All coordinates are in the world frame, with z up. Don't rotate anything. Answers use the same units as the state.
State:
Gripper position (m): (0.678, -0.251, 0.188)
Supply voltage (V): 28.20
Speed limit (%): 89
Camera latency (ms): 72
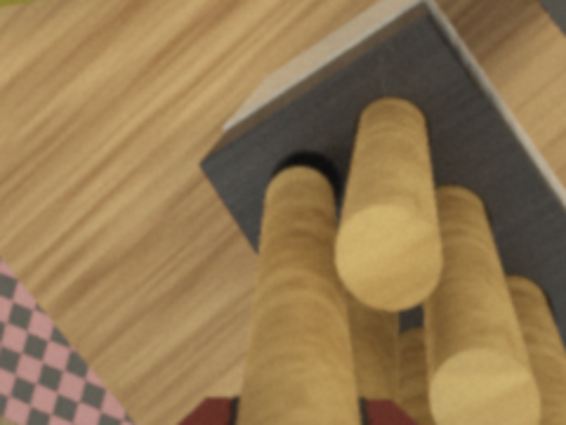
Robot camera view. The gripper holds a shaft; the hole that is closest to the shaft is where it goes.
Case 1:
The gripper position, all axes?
(0.678, -0.251, 0.188)
